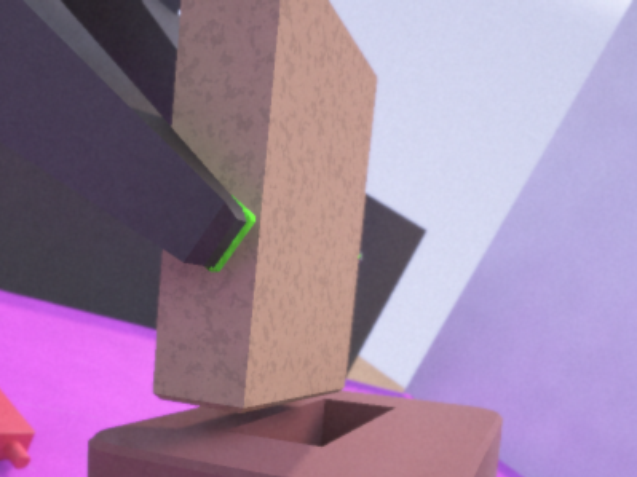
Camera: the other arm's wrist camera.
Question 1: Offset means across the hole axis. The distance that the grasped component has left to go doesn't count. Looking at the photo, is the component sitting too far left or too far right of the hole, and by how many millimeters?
Too far left, 10.6 mm
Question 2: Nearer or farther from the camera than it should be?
nearer
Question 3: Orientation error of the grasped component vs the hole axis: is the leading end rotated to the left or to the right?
left
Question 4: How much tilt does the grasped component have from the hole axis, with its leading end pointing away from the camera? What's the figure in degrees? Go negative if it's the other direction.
-1
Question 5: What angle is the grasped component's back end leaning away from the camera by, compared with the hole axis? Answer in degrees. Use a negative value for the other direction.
+1
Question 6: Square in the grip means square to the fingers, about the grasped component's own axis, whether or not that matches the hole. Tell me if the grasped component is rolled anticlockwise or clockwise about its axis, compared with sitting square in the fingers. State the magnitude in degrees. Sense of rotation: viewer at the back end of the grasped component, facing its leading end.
0°
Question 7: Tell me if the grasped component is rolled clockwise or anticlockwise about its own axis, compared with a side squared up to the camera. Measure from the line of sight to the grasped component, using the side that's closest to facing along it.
clockwise
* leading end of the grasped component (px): [263, 395]
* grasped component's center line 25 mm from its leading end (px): [277, 244]
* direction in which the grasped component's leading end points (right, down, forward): [-0.09, 0.99, 0.10]
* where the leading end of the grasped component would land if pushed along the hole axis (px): [262, 418]
